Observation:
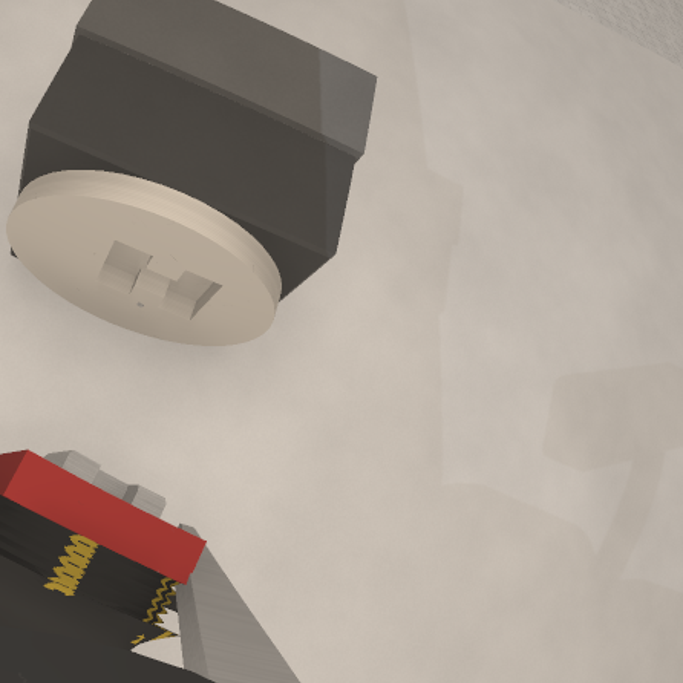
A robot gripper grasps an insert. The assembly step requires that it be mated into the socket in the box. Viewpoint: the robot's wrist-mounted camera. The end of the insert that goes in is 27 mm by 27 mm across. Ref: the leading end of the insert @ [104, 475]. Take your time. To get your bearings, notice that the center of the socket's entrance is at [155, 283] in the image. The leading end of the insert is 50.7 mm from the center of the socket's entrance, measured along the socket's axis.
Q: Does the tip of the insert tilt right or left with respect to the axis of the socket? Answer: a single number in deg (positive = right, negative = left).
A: 6

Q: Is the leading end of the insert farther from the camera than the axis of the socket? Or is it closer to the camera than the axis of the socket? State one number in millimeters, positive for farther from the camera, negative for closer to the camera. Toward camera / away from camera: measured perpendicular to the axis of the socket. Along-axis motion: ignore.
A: 11.5

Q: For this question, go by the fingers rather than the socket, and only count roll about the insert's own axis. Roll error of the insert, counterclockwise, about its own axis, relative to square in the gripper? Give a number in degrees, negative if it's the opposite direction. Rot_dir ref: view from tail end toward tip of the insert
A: -9

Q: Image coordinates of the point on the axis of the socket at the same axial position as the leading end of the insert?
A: [87, 462]

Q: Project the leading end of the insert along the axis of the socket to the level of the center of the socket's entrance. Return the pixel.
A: [166, 305]

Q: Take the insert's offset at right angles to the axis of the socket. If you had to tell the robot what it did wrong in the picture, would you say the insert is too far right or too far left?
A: I'd say it's too far right.

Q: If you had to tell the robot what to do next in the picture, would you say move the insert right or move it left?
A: I'd say move it left.

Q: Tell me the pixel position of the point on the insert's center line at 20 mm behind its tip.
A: [69, 543]

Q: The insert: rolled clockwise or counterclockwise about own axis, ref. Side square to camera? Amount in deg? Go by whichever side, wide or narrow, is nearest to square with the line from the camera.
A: 15° clockwise

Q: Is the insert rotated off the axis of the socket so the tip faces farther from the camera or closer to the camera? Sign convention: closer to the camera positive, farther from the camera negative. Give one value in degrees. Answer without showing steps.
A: 0

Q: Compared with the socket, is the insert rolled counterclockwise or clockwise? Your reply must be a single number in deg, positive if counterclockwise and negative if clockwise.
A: -9

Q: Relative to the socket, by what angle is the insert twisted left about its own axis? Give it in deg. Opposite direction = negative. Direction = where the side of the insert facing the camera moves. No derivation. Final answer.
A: -9
